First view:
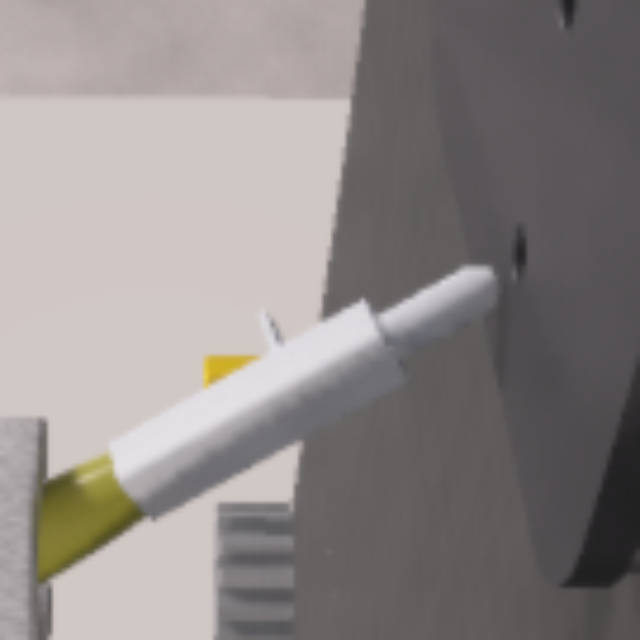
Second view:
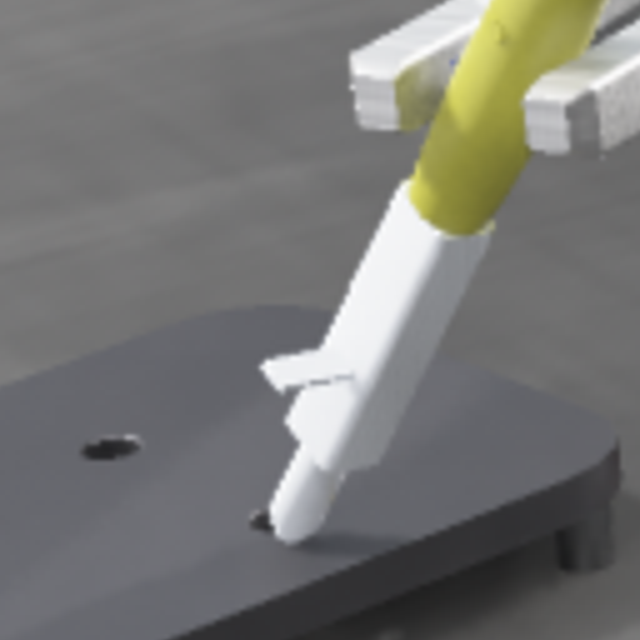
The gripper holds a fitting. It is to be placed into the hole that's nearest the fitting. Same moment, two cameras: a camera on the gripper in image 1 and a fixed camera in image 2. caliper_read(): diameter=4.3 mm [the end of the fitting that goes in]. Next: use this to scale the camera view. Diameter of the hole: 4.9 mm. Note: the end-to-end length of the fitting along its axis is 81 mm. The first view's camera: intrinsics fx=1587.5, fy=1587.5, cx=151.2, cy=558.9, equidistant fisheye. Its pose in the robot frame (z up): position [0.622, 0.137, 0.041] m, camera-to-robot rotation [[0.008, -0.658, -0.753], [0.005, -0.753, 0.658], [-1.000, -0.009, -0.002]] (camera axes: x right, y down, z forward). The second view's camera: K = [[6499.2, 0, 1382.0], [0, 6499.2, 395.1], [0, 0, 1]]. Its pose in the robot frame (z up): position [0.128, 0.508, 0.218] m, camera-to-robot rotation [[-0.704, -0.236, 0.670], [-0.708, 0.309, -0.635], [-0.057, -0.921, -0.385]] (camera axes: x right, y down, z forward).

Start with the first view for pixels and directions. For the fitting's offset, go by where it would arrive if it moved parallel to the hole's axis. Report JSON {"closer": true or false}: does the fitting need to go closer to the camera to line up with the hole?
{"closer": true}

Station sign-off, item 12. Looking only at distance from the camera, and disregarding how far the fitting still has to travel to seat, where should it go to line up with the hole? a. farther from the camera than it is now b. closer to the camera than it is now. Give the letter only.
b

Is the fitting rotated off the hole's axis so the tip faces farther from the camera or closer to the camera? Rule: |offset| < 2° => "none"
closer
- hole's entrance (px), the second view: (278, 518)
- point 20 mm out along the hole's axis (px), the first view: (275, 246)
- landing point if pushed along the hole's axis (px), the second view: (289, 541)
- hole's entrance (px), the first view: (518, 253)
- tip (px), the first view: (496, 279)

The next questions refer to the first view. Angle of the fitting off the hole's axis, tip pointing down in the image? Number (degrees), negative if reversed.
-31
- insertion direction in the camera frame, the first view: [1.00, 0.01, 0.00]
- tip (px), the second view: (288, 532)
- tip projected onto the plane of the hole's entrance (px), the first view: (505, 279)
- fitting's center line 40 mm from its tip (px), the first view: (99, 500)
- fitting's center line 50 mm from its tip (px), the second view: (511, 79)

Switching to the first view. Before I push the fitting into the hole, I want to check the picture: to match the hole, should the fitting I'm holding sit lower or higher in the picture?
higher

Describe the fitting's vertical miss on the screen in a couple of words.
Too far down
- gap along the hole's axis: 1 mm
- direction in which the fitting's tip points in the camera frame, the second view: [-0.44, 0.70, 0.56]
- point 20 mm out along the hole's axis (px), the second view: (248, 290)
